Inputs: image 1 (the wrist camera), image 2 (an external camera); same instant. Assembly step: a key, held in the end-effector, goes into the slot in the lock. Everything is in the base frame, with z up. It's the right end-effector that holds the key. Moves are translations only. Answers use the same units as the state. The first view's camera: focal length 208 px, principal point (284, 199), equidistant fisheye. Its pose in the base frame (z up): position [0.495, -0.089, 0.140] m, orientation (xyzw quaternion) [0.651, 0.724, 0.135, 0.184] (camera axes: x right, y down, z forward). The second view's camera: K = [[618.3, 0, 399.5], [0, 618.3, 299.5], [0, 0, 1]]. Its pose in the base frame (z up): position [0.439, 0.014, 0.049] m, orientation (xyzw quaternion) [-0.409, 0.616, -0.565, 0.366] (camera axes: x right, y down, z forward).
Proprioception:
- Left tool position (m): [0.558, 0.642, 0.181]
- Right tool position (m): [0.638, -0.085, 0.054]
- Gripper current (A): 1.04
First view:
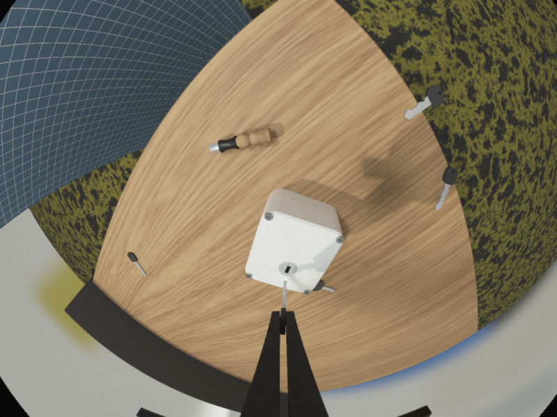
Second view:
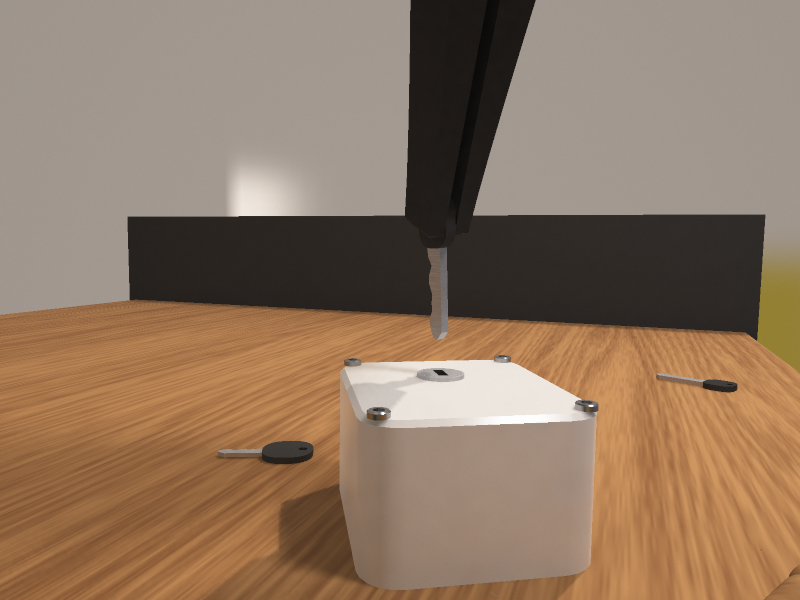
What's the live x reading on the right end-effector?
0.638 m

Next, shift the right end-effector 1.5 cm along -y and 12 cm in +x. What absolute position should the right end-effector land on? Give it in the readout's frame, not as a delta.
[0.758, -0.100, 0.054]
